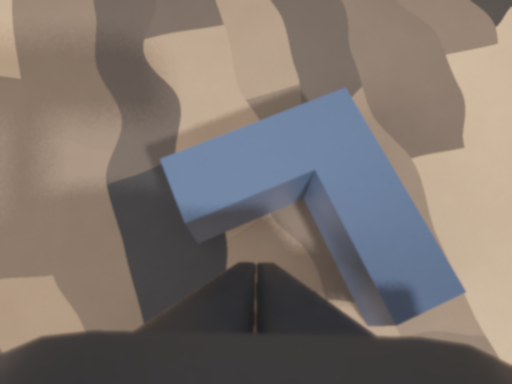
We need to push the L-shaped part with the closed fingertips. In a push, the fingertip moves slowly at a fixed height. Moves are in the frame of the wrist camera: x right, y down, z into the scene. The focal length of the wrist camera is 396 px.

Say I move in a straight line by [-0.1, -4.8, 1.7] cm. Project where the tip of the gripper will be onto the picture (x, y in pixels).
[254, 122]

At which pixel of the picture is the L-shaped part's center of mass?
[312, 198]

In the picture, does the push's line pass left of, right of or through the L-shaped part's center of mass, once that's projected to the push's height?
Left of it

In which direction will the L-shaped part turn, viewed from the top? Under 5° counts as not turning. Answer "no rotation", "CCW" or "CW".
CW
